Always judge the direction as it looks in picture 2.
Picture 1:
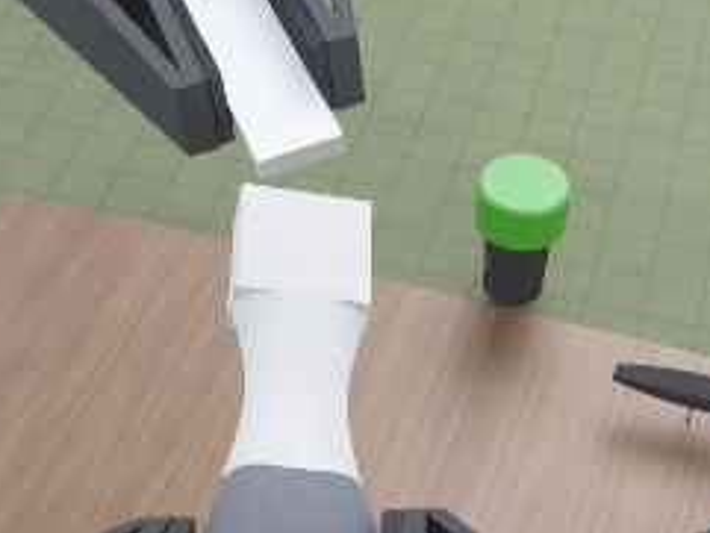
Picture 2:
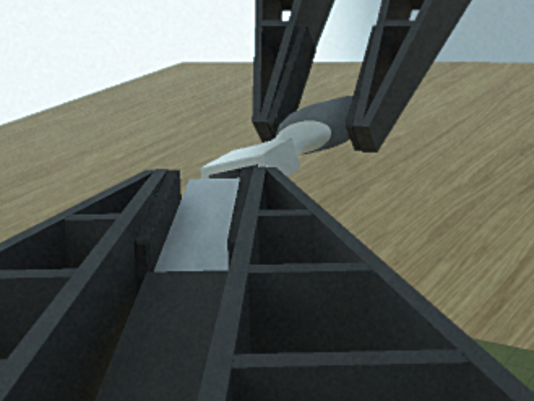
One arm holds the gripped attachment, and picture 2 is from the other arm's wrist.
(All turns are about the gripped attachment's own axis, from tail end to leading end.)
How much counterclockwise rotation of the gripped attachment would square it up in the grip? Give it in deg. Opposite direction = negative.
-15
